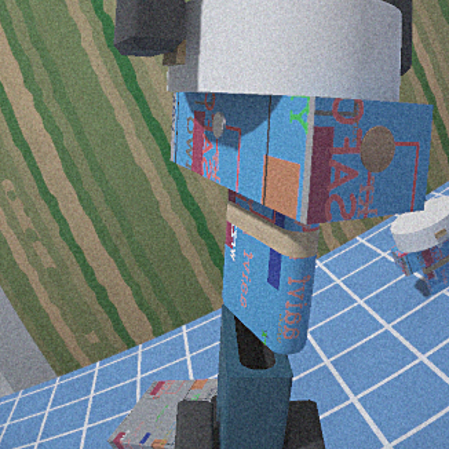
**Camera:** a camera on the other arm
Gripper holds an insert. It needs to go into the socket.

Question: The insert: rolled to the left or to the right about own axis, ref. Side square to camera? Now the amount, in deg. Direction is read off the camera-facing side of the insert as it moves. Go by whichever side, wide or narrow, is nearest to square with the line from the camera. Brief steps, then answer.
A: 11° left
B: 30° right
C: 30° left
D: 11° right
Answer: Across its tip, its midline runs from (245, 325) to (274, 320)
Square to the camera, that would run from (244, 321) to (276, 324)
So it's rolled about 30° to the right
Answer: B
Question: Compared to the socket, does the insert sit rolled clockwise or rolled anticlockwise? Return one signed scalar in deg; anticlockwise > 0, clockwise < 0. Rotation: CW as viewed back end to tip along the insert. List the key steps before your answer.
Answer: Across its tip, its midline runs from (245, 325) to (274, 320)
Matched to the socket, that would run from (244, 322) to (275, 323)
So it's rolled about 22° anticlockwise
Answer: 22
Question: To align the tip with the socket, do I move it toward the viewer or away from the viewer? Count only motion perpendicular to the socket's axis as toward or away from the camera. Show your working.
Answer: Tip at (260, 323), socket at (252, 335)
Gap along the axis ≈ 7.4 mm
Pushed straight in, it lands at (257, 354)
Its miss has a component of 18.5 px toward the viewer
Scale that way ≈ 2.31 px/mm
Offset = 18.5 / 2.31 = 8.0 mm
Answer: away
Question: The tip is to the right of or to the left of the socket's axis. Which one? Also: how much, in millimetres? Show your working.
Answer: Tip at (260, 323), socket at (252, 335)
Gap along the axis ≈ 7.4 mm
Pushed straight in, it lands at (257, 354)
Its miss has a component of 6.0 px to the right
Scale that way ≈ 4.81 px/mm
Offset = 6.0 / 4.81 = 1.2 mm
Answer: 1.2 mm right
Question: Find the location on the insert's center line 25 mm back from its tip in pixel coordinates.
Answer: (269, 200)
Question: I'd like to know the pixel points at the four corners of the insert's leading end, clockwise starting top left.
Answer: (219, 299), (245, 296), (309, 349), (278, 356)
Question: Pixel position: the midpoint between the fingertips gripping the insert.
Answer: (274, 64)
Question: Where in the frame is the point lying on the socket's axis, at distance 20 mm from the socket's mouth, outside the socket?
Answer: (259, 250)
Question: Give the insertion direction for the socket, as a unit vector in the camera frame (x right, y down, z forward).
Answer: [-0.05, 1.00, 0.05]
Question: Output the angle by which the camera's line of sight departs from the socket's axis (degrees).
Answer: 61
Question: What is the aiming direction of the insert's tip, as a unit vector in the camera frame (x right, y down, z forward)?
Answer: [-0.05, 1.00, 0.05]
